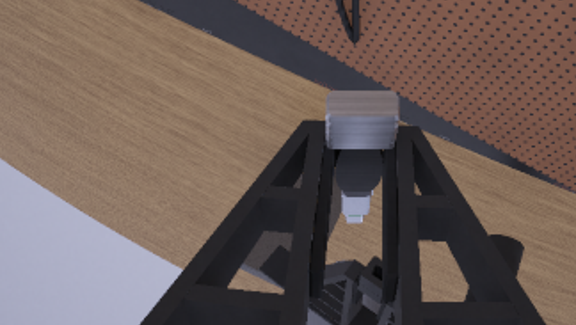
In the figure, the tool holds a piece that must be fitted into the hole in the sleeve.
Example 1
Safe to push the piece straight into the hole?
Not yet. Turn the piece 37° clockwise, as seen from its back end. Move the piece 10.5 mm right and 0.5 mm up in the image. Then push it straight in.
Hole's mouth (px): (379,273)
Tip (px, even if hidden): (354,218)
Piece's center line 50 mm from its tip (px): (361,128)
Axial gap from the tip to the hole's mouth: 58.8 mm
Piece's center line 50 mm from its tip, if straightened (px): (361,129)
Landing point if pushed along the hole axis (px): (349,274)
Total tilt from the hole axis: 0°
